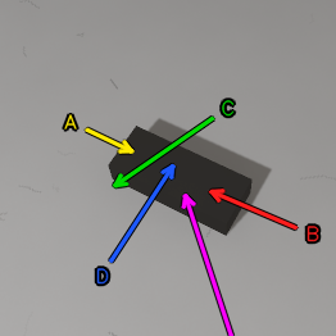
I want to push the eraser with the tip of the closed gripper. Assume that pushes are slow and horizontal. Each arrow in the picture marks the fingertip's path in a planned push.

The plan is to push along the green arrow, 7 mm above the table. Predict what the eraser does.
It slides, and turns counterclockwise by about 45° (seen from above).
